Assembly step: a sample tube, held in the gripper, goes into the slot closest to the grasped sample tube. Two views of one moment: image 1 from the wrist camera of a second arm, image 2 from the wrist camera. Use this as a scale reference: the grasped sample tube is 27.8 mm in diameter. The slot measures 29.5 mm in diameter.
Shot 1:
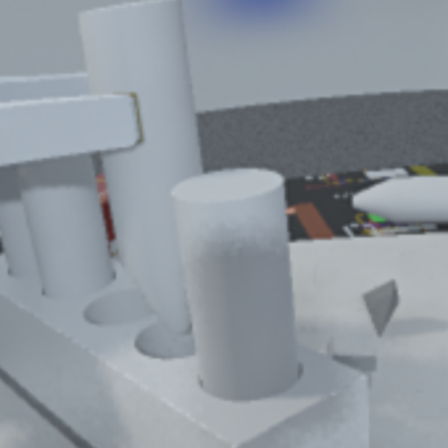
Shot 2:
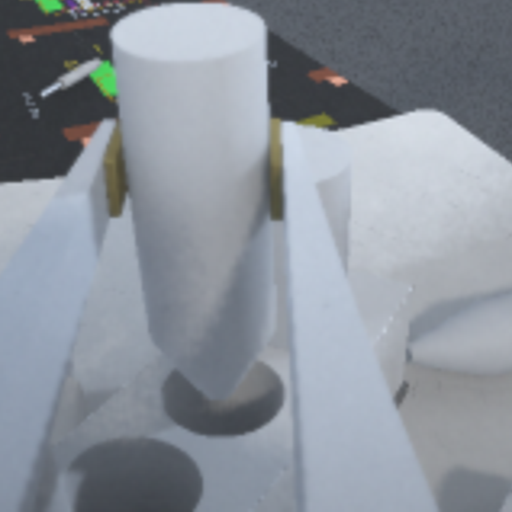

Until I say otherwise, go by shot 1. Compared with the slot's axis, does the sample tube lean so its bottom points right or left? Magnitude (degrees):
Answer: 0°
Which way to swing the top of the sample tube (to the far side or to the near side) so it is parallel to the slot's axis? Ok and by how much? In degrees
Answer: Near side, 1°
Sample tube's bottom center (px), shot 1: (178, 328)
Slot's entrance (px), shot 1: (180, 335)
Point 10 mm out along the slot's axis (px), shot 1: (175, 307)
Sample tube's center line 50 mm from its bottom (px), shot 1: (154, 175)
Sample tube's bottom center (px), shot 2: (218, 390)
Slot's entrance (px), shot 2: (222, 393)
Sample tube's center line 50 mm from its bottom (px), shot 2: (204, 242)
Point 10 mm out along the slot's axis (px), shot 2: (221, 368)
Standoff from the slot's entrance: 2.0 mm
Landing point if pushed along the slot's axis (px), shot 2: (218, 395)
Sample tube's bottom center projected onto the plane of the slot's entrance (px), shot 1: (179, 334)
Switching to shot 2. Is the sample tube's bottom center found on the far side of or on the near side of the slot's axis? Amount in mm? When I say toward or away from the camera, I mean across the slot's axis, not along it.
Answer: Near side, 0.6 mm
